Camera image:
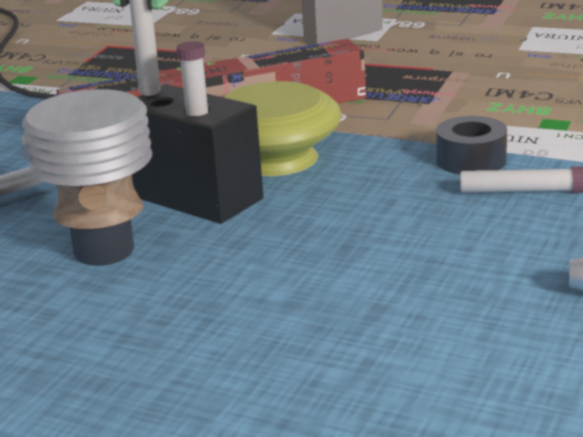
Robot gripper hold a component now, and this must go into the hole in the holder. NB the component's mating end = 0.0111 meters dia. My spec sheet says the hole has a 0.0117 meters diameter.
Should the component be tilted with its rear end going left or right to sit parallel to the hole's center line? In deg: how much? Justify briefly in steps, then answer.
Tip at [150, 91]
30 mm back along its center line: [144, 37]
If it were straight, that would be at [143, 37]
The difference has a component of 0.6 px right
At about 1.95 px/mm, that's 0.6 / 1.95 = 0.3 mm
Its rear end leans asin(0.3 / 30) = 1° that way, so its tip points left
Answer: Left, 1°

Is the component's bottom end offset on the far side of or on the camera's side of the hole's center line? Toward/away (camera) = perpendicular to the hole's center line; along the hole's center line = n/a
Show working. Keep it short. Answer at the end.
Tip at [150, 91], hole at [160, 101]
Gap along the axis ≈ 1.4 mm
Pushed straight in, it lands at [150, 94]
Its miss has a component of 8.5 px away from the camera
Scale that way ≈ 0.68 px/mm
Offset = 8.5 / 0.68 = 12.5 mm
Answer: Far side
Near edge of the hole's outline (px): [161, 105]
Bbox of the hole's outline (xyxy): [149, 97, 171, 105]
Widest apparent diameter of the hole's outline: 23 px
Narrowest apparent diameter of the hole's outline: 8 px
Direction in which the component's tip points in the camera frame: [0.05, 0.88, 0.48]
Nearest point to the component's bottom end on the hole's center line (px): [160, 99]
